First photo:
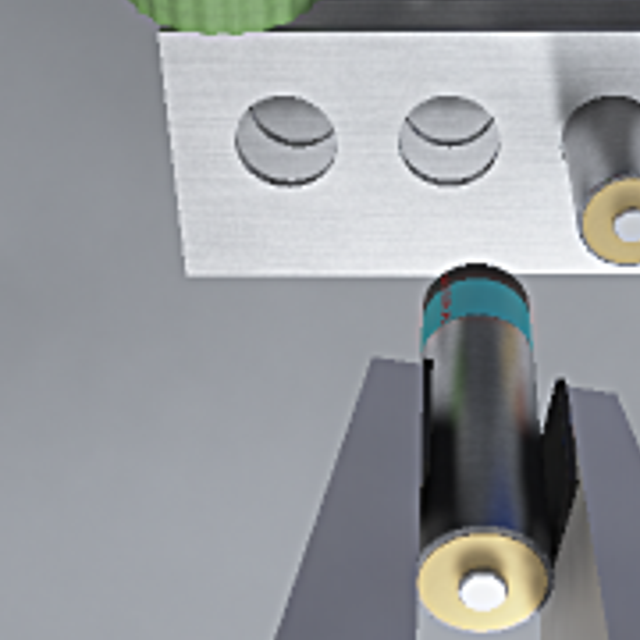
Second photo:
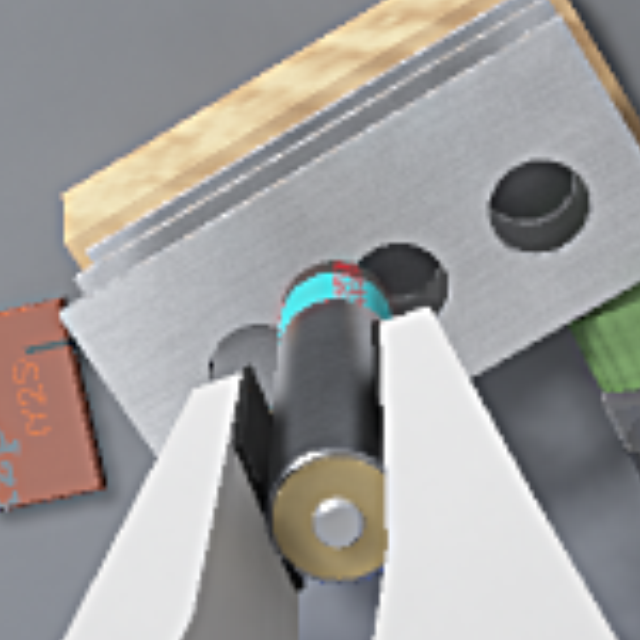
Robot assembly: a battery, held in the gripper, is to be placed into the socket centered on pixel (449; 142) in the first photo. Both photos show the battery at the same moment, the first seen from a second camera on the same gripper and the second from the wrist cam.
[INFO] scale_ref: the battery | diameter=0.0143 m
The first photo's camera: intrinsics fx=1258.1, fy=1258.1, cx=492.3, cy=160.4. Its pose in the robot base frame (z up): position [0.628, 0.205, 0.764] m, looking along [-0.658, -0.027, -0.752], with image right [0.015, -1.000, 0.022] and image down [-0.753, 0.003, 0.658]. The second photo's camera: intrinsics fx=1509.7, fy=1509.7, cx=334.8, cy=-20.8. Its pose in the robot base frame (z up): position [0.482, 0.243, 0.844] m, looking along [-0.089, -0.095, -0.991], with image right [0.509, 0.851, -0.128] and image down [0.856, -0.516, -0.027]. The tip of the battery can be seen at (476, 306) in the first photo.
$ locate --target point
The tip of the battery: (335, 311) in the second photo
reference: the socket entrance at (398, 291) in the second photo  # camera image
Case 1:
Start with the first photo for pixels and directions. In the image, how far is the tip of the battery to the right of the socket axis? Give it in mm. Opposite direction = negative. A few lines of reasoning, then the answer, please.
Leading end at (476, 306), socket at (449, 142)
Gap along the axis ≈ 26.5 mm
Pushed straight in, it lands at (473, 211)
Its miss has a component of 24.3 px to the right
Scale that way ≈ 6.59 px/mm
Offset = 24.3 / 6.59 = 3.7 mm
=> +3.7
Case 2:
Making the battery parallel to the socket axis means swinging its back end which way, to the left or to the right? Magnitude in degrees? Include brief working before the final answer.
Leading end at (476, 306)
50 mm back along its center line: (482, 583)
If it were straight, that would be at (482, 583)
The difference has a component of 0.0 px to the right
At about 10.04 px/mm, that's 0.0 / 10.04 = 0.0 mm
Its back end leans asin(0.0 / 50) = 0° that way
=> 0 deg
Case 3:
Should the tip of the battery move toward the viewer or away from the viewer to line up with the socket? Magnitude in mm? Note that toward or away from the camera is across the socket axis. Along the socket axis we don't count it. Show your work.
The first photo: leading end at (476, 306), socket at (449, 142)
The second photo: leading end at (335, 311), socket at (398, 291)
Let g be the gap along the axis, d the offset away from the first photo's camera, and s the offset to the right in the first photo
s ≈ 3.7 mm
In the first photo it looks 22.2 mm out along the axis: 0.43 g + 0.9 d - 0.02 s = 22.2
In the second photo it looks 1.6 mm out along the axis: 0.39 g - 0.84 d + 0.39 s = 1.6
Solving: g = 26.5 mm, d = 12.1 mm
=> Toward, 12.1 mm
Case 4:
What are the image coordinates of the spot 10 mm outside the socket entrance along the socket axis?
(448, 172)
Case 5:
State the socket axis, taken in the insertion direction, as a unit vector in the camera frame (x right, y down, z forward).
[-0.03, -0.45, 0.89]
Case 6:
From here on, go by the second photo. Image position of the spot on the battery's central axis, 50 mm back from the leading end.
(338, 519)
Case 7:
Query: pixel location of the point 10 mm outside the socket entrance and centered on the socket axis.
(402, 319)
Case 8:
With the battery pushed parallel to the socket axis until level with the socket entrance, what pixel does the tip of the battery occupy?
(335, 238)
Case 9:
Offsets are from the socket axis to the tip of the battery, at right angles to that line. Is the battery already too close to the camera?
Yes
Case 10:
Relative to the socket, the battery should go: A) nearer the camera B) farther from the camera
B
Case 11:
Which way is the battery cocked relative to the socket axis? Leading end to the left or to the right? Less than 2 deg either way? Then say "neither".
neither
